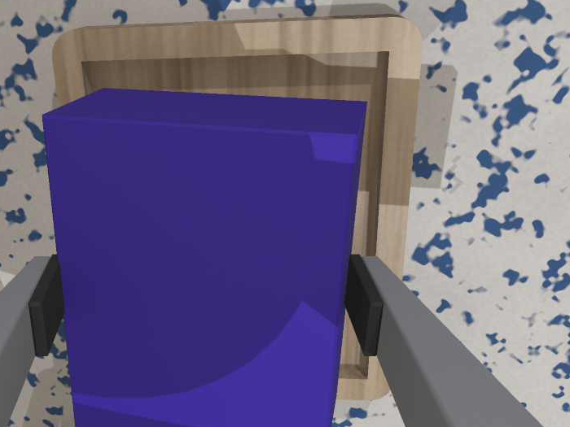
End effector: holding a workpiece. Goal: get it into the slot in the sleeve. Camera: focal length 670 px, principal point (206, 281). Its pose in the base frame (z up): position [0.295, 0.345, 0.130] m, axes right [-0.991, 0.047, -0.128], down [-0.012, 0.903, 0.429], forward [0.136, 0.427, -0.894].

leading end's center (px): (227, 250)
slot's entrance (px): (235, 233)
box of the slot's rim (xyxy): [81, 51, 389, 379]
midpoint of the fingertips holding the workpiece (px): (206, 278)
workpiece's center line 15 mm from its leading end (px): (204, 286)
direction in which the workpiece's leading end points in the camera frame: [0.26, -0.42, 0.87]
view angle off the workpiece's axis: 27°
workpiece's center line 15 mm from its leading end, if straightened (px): (217, 286)
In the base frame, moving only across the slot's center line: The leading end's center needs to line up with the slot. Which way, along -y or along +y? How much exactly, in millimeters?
1.6 mm -y
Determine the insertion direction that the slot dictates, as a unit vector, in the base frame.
[0.00, 0.00, -1.00]
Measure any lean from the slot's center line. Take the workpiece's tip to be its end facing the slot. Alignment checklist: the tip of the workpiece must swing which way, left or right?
left
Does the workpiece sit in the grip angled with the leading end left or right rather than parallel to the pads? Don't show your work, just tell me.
right
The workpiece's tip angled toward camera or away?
toward
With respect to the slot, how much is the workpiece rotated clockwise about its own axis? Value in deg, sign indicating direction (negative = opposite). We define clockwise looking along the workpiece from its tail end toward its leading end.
3
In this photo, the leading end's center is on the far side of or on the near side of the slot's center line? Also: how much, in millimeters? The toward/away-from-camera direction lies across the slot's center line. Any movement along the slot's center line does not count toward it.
1.8 mm to the far side
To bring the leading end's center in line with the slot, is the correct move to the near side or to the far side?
near side
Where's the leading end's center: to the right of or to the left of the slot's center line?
left
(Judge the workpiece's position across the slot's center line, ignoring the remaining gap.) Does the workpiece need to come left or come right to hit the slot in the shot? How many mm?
Right, 0.8 mm
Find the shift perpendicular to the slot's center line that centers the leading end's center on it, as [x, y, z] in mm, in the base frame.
[-1.2, -1.6, 0.0]
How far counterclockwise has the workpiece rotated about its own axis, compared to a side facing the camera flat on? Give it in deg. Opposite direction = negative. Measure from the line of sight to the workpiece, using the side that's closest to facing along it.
28
